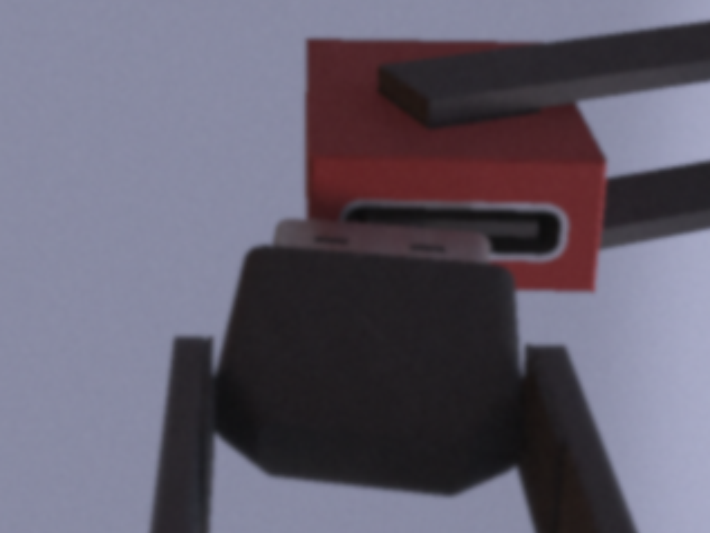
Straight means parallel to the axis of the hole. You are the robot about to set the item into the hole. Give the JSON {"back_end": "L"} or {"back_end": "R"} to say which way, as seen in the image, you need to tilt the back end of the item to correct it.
{"back_end": "R"}
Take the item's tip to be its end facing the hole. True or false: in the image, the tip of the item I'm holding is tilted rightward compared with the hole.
True
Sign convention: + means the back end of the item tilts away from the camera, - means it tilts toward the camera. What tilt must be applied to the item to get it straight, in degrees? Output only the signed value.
-5
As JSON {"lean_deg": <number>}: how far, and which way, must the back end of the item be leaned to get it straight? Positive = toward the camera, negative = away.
{"lean_deg": 5}
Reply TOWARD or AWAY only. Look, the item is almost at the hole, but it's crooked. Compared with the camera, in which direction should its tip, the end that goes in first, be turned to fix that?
AWAY
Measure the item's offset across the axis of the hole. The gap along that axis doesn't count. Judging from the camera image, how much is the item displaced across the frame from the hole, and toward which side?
9.3 mm toward the left
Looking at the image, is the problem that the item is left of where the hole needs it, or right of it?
It's left of it.
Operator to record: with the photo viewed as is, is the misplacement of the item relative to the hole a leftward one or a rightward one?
Leftward
